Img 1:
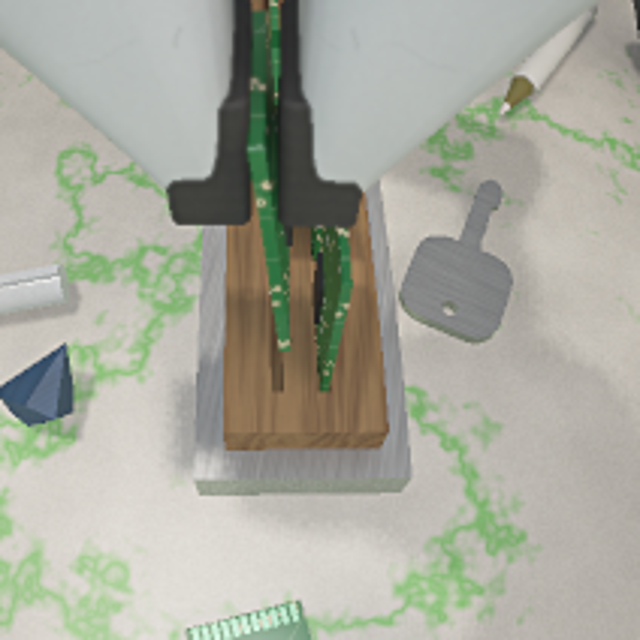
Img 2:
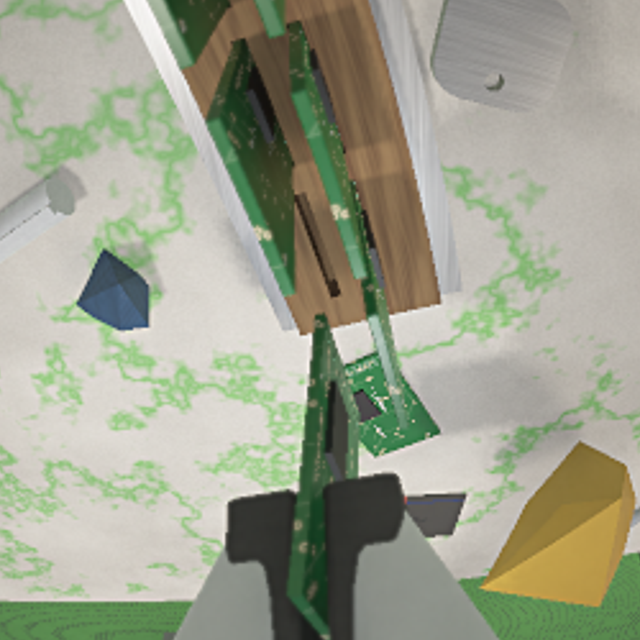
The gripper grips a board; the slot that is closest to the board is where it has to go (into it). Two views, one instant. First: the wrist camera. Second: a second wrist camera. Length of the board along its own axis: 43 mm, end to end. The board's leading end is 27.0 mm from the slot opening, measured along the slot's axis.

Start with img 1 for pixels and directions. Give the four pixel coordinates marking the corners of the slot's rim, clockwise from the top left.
(269, 281), (281, 281), (283, 392), (271, 392)
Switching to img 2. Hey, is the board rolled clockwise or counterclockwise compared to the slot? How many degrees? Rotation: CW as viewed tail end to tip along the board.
1 degree clockwise
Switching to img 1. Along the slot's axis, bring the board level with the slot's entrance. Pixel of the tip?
(280, 359)
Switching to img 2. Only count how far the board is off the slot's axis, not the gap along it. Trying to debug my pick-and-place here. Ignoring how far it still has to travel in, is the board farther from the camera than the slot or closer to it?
Farther
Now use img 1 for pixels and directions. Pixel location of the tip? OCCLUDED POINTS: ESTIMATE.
(284, 283)
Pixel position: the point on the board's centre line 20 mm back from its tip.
(275, 202)
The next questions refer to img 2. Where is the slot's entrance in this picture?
(319, 248)
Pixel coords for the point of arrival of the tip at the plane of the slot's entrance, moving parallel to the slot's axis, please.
(330, 270)
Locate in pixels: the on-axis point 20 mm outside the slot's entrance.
(324, 315)
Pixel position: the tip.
(339, 367)
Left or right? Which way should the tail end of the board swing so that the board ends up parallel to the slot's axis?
right
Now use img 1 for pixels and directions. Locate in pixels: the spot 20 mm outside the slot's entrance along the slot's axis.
(279, 278)
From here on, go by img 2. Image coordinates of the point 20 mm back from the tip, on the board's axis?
(333, 472)
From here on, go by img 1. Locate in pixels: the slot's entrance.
(276, 334)
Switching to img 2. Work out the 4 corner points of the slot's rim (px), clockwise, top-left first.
(292, 195), (305, 192), (342, 295), (331, 298)
